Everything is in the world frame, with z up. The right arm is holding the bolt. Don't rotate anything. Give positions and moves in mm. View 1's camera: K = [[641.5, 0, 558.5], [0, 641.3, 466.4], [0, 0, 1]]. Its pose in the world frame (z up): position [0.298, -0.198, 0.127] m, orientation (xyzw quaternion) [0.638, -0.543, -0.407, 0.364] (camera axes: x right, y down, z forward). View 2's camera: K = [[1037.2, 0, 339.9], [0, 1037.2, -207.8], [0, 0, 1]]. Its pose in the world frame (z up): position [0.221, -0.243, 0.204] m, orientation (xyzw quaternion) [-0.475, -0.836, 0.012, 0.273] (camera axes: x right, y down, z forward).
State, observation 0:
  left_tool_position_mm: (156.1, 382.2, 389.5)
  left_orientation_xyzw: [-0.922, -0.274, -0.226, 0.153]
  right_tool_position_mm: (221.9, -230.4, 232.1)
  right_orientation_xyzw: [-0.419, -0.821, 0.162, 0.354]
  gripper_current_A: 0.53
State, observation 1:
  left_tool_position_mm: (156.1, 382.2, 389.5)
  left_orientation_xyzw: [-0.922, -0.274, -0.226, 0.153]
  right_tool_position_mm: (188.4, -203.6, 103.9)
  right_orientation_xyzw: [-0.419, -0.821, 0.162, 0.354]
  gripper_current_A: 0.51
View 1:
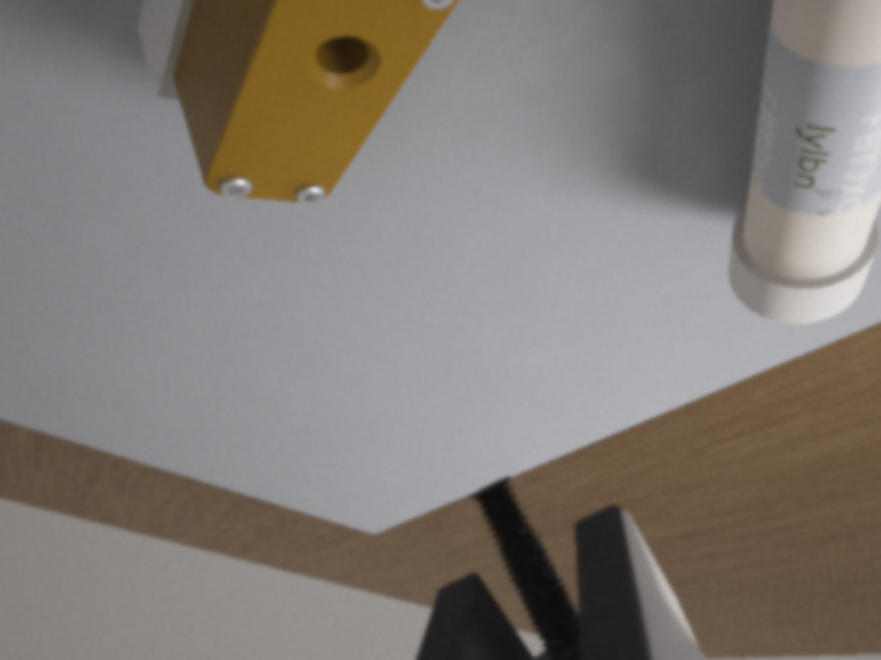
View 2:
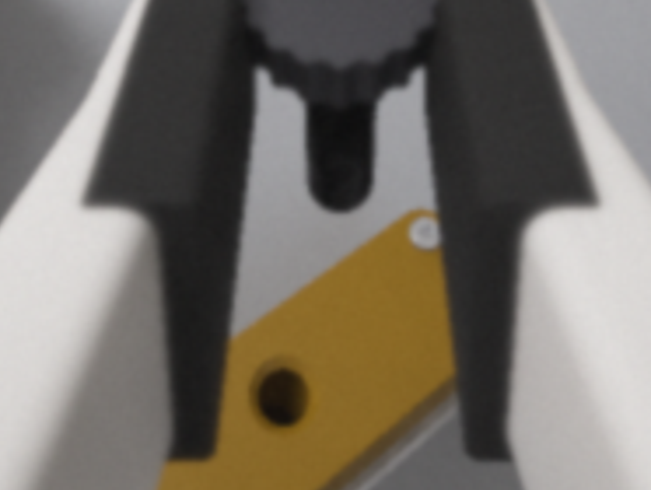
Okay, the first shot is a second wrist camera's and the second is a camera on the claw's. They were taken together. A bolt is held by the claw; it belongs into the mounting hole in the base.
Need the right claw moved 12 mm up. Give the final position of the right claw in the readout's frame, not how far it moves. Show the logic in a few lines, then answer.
Now at (188.4, -203.6, 103.9)
Move by (0.0, 0.0, 12.0)
x: 188.4 + 0.0 = 188.4
y: -203.6 + 0.0 = -203.6
z: 103.9 + 12.0 = 115.9
Answer: (188.4, -203.6, 115.9)
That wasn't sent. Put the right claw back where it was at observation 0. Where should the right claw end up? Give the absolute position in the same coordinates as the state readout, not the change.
(221.9, -230.4, 232.1)
